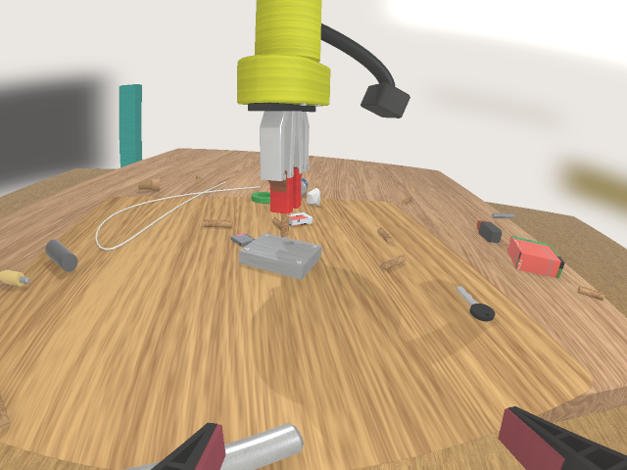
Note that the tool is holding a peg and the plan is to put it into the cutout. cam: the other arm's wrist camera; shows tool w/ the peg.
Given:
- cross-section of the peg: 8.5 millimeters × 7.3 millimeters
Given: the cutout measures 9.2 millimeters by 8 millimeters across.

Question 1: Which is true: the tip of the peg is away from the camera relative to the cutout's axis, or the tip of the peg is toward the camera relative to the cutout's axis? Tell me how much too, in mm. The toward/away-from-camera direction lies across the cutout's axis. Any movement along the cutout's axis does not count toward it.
Hard to tell from this view: somewhere between 0 mm and 10 mm away. I'd look again from closer, or from another side.
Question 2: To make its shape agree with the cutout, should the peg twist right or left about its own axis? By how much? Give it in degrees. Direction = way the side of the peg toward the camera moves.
Unclear from this view: somewhere between 29° left and 23° right. A closer look or another angle would help.
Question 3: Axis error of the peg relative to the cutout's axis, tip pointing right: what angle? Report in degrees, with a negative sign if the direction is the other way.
0
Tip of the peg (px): (284, 235)
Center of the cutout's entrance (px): (289, 242)
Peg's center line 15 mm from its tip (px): (285, 220)
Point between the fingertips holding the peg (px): (286, 208)
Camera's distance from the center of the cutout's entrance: 31.4 cm
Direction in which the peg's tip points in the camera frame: [-0.08, 0.93, 0.37]
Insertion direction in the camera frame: [-0.08, 0.93, 0.37]
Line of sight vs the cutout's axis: 67°
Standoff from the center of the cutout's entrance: 6 mm
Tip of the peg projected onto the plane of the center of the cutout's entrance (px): (284, 241)
